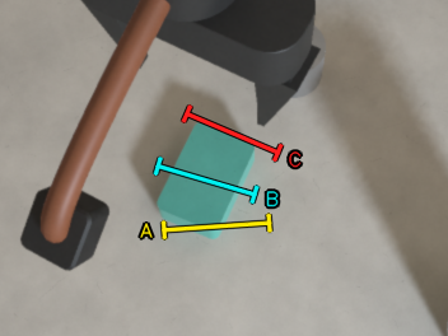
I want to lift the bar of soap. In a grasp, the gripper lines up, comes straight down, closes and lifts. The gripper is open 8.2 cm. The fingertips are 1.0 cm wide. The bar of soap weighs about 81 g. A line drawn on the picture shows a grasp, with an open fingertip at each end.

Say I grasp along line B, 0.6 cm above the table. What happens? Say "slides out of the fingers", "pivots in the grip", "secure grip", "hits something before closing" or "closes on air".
secure grip
